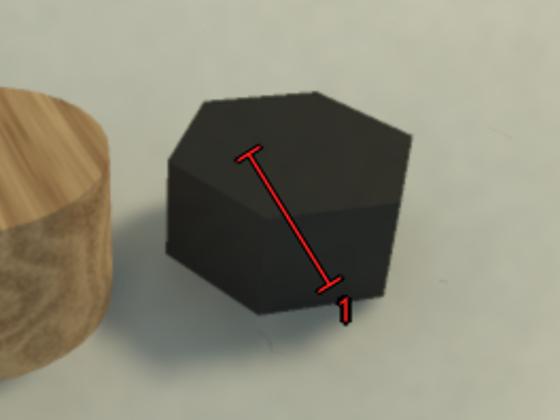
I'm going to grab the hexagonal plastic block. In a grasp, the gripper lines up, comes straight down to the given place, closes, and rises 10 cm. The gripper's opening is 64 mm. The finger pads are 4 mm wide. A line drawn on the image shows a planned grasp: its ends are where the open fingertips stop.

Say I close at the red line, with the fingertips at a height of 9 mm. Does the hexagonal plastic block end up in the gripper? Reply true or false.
true
